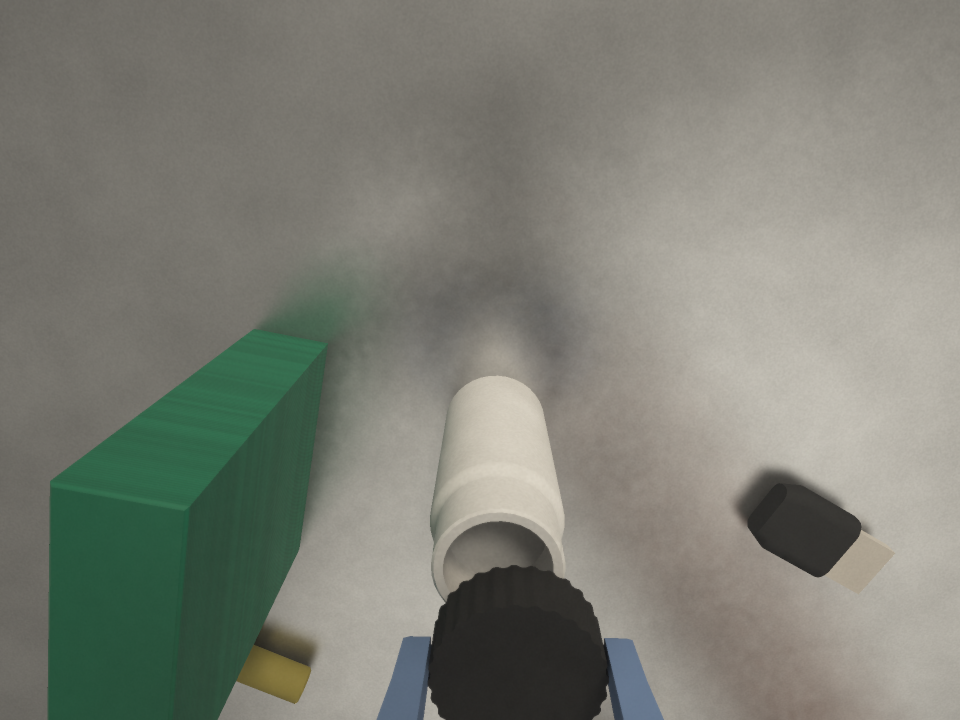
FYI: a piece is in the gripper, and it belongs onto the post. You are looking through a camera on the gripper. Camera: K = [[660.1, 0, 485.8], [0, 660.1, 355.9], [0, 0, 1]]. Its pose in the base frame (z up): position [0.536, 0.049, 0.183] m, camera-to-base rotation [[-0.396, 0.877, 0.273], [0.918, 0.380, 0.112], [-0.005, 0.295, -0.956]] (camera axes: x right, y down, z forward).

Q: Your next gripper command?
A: Shift the piece 3.1 mm left and 15.3 mm to the near side. Then slide it straight on.
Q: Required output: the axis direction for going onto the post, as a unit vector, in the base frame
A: [0.00, 0.00, -1.00]
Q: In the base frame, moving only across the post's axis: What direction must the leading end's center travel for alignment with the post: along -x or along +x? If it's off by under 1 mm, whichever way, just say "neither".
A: -x
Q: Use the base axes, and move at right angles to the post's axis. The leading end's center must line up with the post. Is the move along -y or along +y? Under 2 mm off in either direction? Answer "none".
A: -y
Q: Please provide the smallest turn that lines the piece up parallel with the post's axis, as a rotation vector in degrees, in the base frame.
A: [-1, 0, 0]
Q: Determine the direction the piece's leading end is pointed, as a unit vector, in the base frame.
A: [0.00, 0.02, -1.00]
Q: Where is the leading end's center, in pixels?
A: (516, 636)
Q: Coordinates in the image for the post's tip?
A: (498, 569)
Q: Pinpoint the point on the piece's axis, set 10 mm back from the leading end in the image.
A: (517, 674)
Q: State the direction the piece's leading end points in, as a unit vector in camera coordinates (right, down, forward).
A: [0.02, -0.28, 0.96]
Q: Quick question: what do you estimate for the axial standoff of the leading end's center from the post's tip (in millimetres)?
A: 0.5 mm
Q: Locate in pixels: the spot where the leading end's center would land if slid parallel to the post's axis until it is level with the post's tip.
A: (516, 635)
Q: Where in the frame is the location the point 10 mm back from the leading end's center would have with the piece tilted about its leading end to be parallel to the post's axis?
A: (518, 674)
